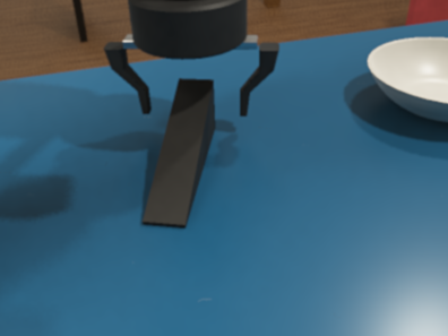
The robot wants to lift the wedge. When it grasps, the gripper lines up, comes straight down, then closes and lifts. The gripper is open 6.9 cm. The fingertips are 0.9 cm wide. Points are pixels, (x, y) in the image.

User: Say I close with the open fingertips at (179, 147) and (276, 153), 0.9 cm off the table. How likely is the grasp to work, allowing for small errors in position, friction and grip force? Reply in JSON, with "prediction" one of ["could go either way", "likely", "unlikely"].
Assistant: {"prediction": "unlikely"}
